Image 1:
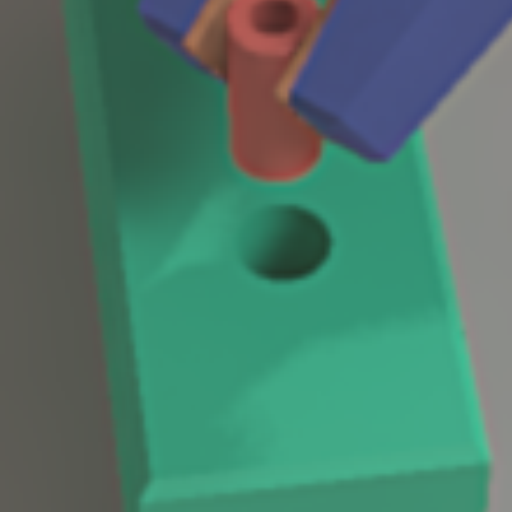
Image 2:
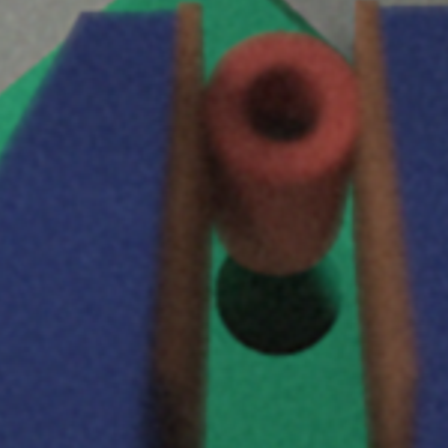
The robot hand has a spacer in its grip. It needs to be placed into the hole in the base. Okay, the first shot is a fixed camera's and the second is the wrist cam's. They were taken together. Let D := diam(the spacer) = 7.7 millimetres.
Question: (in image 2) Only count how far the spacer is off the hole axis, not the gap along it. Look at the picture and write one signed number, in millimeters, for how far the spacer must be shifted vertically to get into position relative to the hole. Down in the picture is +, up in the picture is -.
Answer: +1 mm

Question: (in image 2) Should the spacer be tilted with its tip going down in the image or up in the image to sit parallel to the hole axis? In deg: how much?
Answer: 0 degrees

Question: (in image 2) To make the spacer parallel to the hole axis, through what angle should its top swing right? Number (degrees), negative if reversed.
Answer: -1
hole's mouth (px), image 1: x=283, y=242
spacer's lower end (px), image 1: x=276, y=145
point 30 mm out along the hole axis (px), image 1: x=285, y=14
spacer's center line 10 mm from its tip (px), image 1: x=274, y=67
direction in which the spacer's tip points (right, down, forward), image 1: [-0.01, 0.71, 0.70]
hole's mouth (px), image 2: x=278, y=291
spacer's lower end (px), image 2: x=277, y=207
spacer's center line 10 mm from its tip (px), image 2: x=280, y=148
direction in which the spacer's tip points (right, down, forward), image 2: [-0.02, 0.46, 0.89]
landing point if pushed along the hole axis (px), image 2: x=277, y=273
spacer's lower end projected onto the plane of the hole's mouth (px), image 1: x=275, y=251
